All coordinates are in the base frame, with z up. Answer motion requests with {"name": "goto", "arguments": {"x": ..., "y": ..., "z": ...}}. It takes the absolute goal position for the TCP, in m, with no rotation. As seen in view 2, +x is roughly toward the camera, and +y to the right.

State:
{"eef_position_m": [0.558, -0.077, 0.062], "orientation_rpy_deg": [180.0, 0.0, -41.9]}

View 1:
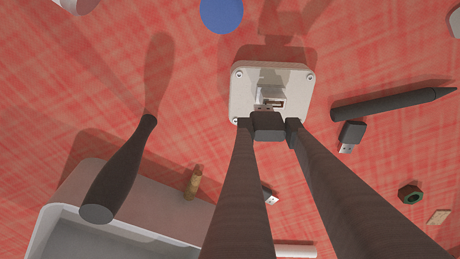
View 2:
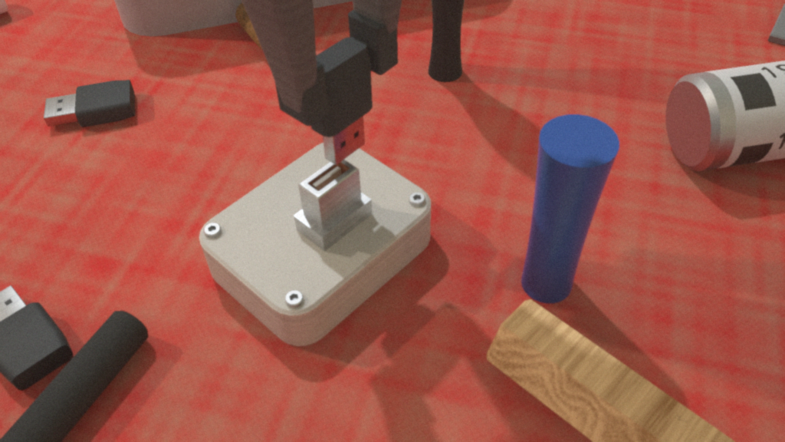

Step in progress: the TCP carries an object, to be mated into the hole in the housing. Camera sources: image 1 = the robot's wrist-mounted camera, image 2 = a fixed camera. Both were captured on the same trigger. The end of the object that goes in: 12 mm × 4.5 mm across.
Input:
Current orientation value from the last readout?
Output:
[180.0, 0.0, -41.9]

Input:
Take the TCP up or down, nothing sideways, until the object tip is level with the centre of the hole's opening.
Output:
{"name": "goto", "arguments": {"x": 0.558, "y": -0.077, "z": 0.059}}
